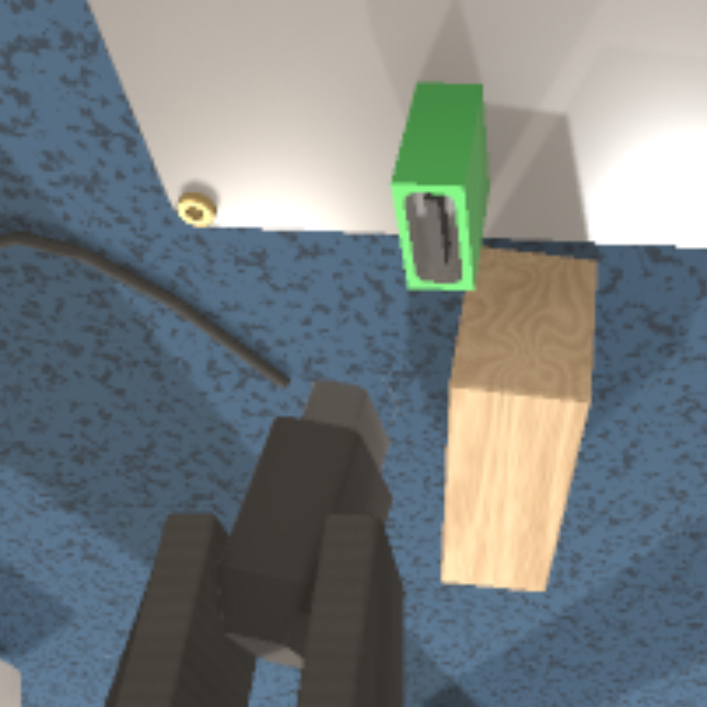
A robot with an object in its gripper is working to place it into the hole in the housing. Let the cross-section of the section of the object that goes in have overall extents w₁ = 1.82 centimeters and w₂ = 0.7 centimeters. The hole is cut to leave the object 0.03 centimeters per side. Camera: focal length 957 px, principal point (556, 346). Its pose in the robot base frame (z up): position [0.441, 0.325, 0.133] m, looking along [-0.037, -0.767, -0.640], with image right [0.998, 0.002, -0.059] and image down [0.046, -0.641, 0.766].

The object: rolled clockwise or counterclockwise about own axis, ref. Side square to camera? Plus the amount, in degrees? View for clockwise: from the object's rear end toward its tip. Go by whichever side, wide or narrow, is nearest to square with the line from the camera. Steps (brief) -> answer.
Across its tip, its midline runs from (328, 407) to (380, 416)
Square to the camera, that would run from (328, 404) to (380, 420)
So it's rolled about 19° counterclockwise
Final answer: counterclockwise, 19°
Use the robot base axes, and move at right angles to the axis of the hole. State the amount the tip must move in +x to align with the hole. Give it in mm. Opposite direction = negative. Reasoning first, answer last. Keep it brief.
Move right ≈ 5.7 mm, along [0.97, -0.26, 0.00]
Move away from the camera ≈ -1.7 mm, along [-0.26, -0.97, 0.00]
x: 5.7 × 0.97 + -1.7 × -0.26 = 6.0 mm
Final answer: +6.0
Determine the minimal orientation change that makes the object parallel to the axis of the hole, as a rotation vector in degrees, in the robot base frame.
[-11, 8, 0]
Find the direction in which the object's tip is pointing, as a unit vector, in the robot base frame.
[0.15, 0.20, -0.97]
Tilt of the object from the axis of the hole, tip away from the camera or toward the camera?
toward
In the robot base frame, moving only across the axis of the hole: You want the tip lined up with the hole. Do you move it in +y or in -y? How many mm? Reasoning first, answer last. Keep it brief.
Move right ≈ 5.7 mm, along [0.97, -0.26, 0.00]
Move away from the camera ≈ -1.7 mm, along [-0.26, -0.97, 0.00]
y: 5.7 × -0.26 + -1.7 × -0.97 = 0.2 mm
Final answer: +y, 0.2 mm
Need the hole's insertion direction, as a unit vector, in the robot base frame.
[0.00, 0.00, -1.00]
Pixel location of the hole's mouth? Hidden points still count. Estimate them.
(434, 240)
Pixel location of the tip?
(354, 412)
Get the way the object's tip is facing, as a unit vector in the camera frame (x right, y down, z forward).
[0.20, -0.86, 0.46]
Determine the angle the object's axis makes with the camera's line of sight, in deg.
69°
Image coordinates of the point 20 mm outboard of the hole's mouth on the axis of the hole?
(414, 340)
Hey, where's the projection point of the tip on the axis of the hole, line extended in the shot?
(399, 413)
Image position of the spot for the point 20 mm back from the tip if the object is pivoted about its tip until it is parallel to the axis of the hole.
(321, 550)
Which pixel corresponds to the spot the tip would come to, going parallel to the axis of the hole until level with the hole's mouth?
(395, 239)
